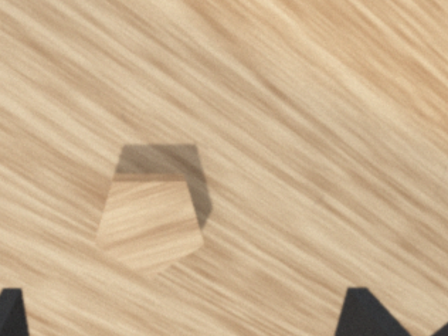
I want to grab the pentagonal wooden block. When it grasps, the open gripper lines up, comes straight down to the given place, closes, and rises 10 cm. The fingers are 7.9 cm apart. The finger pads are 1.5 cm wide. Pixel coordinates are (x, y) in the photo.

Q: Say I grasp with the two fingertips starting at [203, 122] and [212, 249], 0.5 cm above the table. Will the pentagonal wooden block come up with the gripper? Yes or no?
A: No
